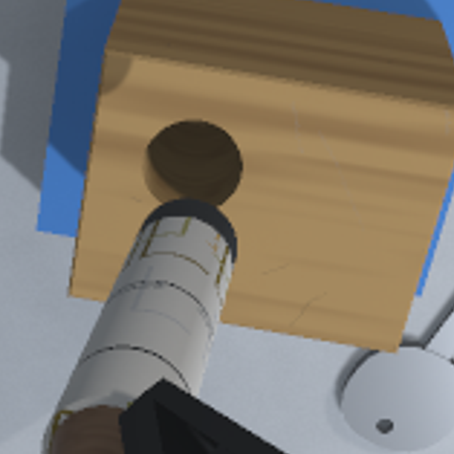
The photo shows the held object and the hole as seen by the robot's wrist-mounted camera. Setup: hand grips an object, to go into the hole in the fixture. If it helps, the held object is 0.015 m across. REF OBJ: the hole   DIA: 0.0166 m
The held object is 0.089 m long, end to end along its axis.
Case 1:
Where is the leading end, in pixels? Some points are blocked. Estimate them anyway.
[188, 244]

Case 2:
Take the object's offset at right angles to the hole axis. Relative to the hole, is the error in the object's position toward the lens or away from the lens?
Away from the lens

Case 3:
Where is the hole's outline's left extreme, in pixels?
[142, 162]

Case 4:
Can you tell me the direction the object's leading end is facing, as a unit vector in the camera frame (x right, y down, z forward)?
[0.24, -0.45, 0.86]

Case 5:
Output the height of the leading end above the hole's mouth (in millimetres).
27.9

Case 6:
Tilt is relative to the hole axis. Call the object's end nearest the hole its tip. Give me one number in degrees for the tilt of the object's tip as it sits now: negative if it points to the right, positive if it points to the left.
-5°

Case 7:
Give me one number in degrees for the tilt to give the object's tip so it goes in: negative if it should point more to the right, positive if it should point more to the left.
+5°

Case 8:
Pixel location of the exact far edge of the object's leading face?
[182, 283]

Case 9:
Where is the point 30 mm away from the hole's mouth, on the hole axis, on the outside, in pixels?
[181, 243]

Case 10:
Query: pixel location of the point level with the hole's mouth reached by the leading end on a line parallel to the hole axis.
[197, 173]

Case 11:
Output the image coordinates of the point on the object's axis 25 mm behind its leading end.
[163, 309]

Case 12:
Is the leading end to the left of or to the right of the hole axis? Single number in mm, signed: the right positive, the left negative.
+0.9

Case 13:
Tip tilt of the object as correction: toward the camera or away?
As correction, the tip should be tilted 4° toward the camera.

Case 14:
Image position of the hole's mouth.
[192, 167]
